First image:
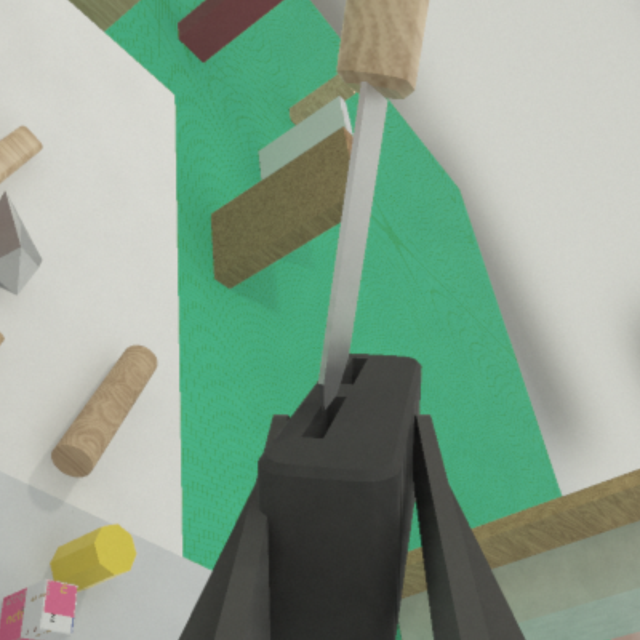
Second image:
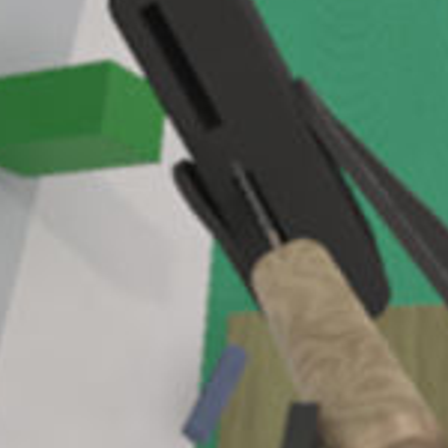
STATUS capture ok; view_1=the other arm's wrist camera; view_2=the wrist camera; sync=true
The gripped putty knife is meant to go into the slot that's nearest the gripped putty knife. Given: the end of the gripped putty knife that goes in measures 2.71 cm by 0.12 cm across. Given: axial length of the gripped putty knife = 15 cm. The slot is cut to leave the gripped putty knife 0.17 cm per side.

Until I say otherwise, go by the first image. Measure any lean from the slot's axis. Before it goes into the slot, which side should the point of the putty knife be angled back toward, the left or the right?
It should be angled back toward the right.
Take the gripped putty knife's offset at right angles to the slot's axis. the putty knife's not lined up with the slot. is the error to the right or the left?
to the right
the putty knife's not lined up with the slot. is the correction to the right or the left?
to the left
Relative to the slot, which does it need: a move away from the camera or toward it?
toward
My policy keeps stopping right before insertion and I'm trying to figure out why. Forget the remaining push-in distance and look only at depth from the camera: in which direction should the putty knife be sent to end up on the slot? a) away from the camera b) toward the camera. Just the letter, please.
b
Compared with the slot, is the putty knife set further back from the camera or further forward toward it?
Further back
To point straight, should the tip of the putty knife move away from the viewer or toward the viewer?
toward
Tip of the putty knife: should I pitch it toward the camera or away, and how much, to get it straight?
Toward, 2°
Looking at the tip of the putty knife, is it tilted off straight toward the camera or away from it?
Away
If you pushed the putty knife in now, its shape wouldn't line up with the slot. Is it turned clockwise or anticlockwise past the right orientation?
It's turned clockwise past it.
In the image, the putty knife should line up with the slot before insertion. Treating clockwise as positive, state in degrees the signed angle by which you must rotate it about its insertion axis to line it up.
-3°
